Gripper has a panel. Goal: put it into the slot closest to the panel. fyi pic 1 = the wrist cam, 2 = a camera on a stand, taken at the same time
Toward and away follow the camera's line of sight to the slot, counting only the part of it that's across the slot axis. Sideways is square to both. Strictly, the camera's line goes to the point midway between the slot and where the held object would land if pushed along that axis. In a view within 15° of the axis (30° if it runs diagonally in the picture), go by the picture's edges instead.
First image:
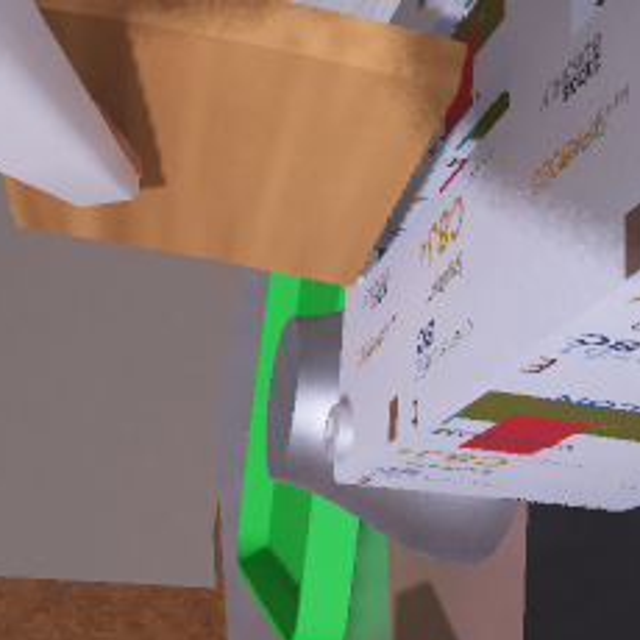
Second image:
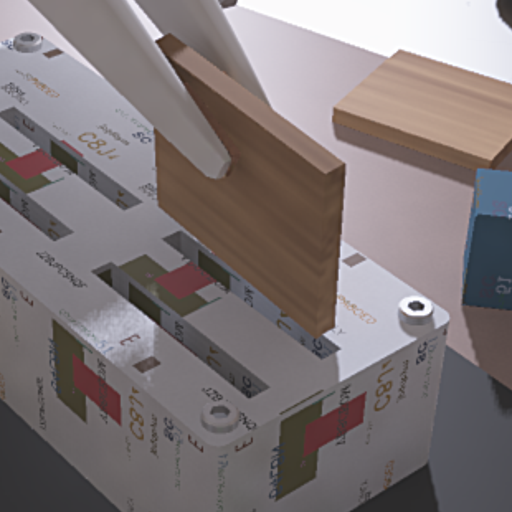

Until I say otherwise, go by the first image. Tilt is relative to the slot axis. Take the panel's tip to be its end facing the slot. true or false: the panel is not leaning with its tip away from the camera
true
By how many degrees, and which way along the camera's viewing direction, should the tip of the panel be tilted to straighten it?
7° away from the camera
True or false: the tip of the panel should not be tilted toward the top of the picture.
False
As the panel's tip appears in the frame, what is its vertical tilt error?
Tip tilted down
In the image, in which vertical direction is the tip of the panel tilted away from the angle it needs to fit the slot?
Down
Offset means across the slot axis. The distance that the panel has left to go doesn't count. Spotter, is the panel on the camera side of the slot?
Yes
